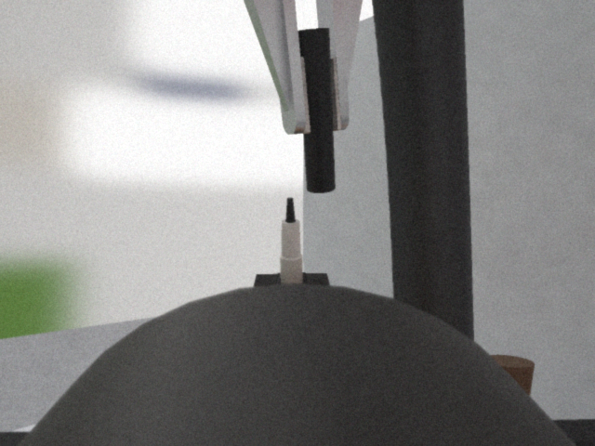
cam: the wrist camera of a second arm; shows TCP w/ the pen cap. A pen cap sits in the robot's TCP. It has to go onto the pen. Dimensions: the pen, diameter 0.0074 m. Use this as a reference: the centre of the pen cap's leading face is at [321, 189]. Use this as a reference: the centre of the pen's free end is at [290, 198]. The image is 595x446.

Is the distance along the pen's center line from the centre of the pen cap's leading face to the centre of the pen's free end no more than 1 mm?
yes
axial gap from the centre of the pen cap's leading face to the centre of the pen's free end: 0.5 mm
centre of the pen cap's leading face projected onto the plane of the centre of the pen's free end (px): [321, 190]
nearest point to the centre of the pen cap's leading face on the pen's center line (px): [290, 196]

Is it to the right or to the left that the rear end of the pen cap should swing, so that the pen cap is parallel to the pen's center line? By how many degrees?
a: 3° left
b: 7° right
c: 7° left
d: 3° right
d

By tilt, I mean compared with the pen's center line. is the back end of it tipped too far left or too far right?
left

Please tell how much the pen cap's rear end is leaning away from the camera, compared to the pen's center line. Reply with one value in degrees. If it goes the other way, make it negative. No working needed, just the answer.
-2

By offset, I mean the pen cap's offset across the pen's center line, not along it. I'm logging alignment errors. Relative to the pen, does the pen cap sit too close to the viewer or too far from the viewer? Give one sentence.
It sits too far from the viewer.

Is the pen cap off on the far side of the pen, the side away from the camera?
Yes
